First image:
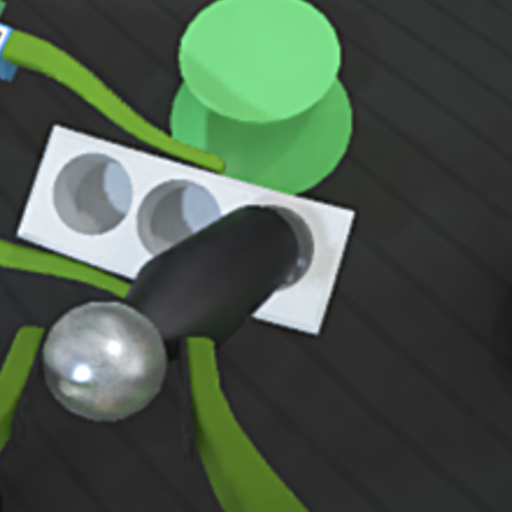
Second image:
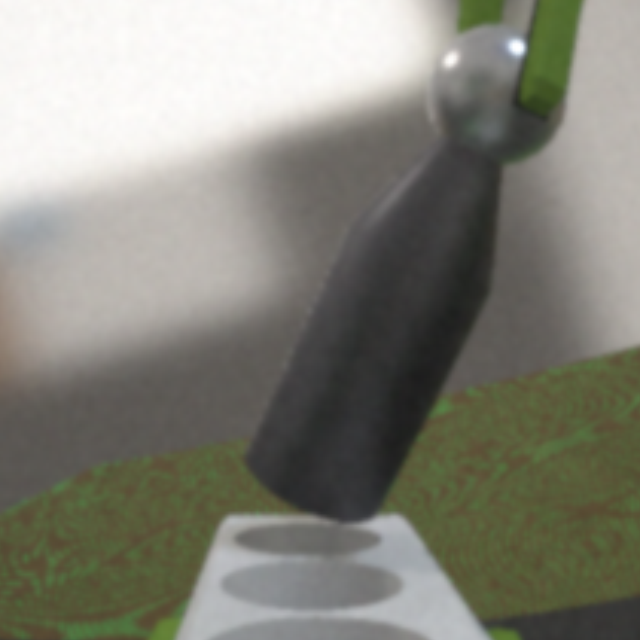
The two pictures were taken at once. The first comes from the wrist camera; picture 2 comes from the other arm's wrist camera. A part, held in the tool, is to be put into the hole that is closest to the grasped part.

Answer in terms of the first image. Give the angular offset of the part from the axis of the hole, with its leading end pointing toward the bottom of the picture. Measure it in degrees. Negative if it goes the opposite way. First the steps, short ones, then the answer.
Leading end at [256, 247]
50 mm back along its center line: [159, 322]
If it were straight, that would be at [251, 248]
The difference has a component of 75.1 px toward the bottom of the picture
At about 5.08 px/mm, that's 75.1 / 5.08 = 14.8 mm
Its tail end leans asin(14.8 / 50) = 17° that way, so its leading end points toward the top of the picture
=> -17
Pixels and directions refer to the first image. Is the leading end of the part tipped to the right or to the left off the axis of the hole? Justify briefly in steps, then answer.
Leading end at [256, 247]
50 mm back along its center line: [159, 322]
If it were straight, that would be at [251, 248]
The difference has a component of 95.7 px to the left
At about 5.19 px/mm, that's 95.7 / 5.19 = 18.4 mm
Its tail end leans asin(18.4 / 50) = 22° that way, so its leading end points to the right
=> right
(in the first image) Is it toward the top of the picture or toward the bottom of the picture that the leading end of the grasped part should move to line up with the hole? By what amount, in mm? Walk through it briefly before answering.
Leading end at [256, 247], hole at [269, 248]
Gap along the axis ≈ 10.1 mm
Pushed straight in, it lands at [257, 247]
Its miss has a component of 2.0 px toward the top of the picture
Scale that way ≈ 3.51 px/mm
Offset = 2.0 / 3.51 = 0.6 mm
=> down, 0.6 mm
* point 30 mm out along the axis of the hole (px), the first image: [269, 249]
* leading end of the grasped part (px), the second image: [311, 483]
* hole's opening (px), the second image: [307, 538]
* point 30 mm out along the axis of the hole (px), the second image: [307, 362]
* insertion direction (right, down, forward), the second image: [0.00, 0.99, -0.13]
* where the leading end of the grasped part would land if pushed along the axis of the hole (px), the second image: [311, 543]
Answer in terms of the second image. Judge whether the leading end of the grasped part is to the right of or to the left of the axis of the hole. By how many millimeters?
right, 0.6 mm
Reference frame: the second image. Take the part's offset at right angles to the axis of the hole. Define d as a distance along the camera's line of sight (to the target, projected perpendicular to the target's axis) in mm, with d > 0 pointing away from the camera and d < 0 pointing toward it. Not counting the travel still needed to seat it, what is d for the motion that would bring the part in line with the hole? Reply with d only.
3.4
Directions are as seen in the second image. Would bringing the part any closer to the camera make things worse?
Yes
